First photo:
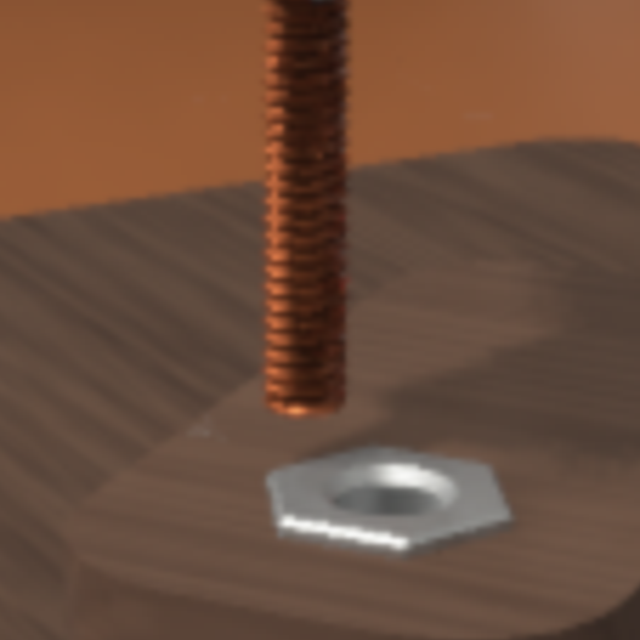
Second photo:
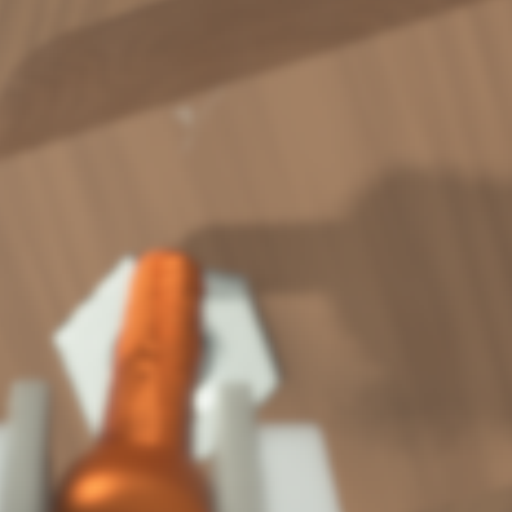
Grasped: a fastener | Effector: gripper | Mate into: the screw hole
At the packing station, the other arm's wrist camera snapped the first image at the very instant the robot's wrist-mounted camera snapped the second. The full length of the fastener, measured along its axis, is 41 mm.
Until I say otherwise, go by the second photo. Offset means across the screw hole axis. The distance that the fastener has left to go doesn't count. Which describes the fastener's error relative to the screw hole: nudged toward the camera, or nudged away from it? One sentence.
It's nudged toward the camera.
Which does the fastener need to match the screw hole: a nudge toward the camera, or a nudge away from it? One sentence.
It needs a nudge away from the camera.
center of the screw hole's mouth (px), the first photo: (388, 490)
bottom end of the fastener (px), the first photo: (305, 404)
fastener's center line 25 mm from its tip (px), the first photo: (307, 56)
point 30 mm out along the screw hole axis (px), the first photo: (393, 65)
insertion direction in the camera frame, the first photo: [0.00, 0.96, 0.26]
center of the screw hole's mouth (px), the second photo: (168, 363)
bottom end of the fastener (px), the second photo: (168, 285)
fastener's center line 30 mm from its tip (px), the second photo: (143, 463)
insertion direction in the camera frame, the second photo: [0.07, -0.25, 0.96]
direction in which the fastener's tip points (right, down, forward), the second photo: [0.07, -0.25, 0.96]
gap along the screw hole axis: 0.004 m
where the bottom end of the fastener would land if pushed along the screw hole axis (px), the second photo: (170, 266)
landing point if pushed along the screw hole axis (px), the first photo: (304, 459)
